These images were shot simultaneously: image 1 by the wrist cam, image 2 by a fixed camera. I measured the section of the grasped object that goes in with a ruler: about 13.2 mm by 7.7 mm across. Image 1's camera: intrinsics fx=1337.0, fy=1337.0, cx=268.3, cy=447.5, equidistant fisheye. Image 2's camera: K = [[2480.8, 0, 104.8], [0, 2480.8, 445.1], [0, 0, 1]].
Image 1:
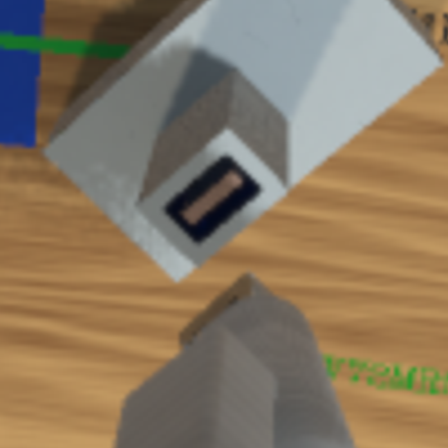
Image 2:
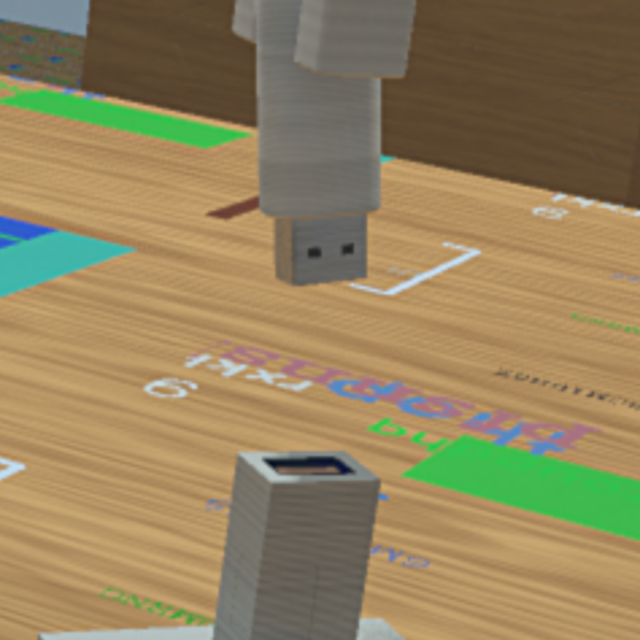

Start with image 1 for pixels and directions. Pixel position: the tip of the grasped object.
[230, 319]

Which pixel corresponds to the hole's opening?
[212, 199]

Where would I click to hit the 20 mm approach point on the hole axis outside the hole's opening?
[204, 251]

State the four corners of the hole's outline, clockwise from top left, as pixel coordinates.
[160, 209], [226, 151], [264, 190], [197, 246]

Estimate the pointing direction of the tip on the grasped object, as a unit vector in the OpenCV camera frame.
[-0.14, -0.53, 0.84]

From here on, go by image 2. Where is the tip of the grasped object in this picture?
[321, 278]

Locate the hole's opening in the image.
[308, 466]

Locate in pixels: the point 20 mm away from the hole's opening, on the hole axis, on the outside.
[325, 347]

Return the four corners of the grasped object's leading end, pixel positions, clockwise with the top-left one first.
[273, 278], [347, 270], [369, 279], [293, 287]

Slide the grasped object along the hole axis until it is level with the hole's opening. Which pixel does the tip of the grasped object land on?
[296, 450]

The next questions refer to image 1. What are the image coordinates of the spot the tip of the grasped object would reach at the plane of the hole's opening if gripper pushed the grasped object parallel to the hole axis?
[238, 236]

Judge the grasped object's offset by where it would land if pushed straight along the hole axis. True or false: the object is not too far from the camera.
False

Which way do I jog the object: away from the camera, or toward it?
toward

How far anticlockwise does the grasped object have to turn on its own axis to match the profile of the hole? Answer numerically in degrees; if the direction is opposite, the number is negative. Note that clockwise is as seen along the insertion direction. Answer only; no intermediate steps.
0

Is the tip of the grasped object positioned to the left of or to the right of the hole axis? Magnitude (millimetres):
Right, 4.7 mm

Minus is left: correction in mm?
-4.7 mm

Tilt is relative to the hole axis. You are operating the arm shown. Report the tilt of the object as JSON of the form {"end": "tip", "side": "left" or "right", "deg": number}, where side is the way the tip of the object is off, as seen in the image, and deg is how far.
{"end": "tip", "side": "left", "deg": 9}

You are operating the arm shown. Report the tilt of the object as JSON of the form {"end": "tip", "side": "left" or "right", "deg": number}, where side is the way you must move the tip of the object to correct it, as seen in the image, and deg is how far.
{"end": "tip", "side": "right", "deg": 9}

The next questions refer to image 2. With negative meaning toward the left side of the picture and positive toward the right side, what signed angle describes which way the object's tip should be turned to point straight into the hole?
-8°

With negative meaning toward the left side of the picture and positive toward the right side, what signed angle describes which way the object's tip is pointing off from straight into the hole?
+8°

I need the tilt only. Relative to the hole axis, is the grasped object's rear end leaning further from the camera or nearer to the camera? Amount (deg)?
Further, 3°

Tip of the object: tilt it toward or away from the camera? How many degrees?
Away, 3°
